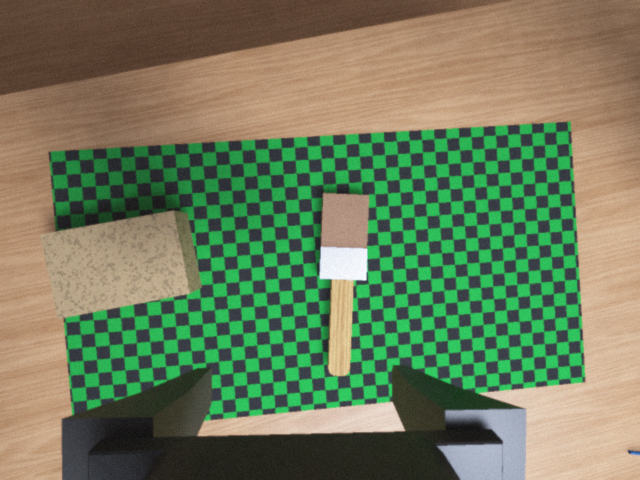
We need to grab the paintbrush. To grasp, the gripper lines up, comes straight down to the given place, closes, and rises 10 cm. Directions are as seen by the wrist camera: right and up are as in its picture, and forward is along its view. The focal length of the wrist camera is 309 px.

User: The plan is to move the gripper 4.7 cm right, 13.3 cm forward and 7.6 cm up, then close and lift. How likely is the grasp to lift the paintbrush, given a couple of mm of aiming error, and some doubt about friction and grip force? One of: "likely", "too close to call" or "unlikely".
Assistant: too close to call
